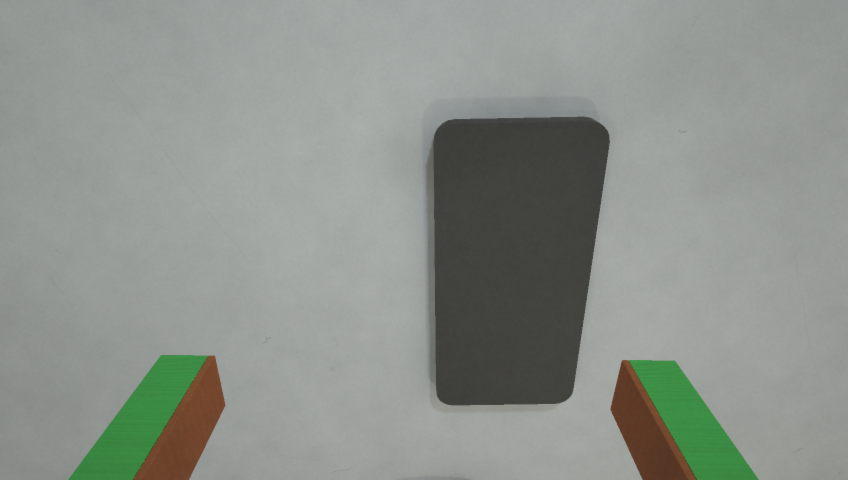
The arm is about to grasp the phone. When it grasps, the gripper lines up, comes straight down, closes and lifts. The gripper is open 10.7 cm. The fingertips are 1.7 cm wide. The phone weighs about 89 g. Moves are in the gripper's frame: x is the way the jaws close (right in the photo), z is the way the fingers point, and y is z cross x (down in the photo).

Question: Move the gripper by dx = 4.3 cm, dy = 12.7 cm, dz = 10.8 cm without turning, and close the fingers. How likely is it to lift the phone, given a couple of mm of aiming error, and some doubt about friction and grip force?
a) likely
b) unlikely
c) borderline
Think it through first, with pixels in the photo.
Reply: Open fingertips: [399, 422] and [583, 424]
Their height above the table: 0.6 cm
Way in: clear.
Between the pads: nothing. They close 0.8 cm to the side of it.
Answer: b

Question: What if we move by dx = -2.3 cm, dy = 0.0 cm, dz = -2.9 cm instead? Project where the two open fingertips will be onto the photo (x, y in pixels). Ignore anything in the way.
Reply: [65, 471] and [556, 475]

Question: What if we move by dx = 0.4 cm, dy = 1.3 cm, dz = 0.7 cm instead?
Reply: [250, 398] and [610, 402]

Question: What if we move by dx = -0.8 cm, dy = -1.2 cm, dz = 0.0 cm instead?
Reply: [180, 344] and [591, 349]

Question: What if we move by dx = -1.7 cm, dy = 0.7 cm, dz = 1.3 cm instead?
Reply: [185, 368] and [540, 371]

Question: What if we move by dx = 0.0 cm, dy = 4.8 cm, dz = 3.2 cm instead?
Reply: [274, 420] and [561, 423]

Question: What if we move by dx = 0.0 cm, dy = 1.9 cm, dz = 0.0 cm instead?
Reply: [232, 432] and [602, 436]

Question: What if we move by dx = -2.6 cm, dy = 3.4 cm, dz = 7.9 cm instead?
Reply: [241, 315] and [481, 318]

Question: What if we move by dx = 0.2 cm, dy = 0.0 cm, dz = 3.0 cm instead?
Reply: [260, 317] and [588, 321]
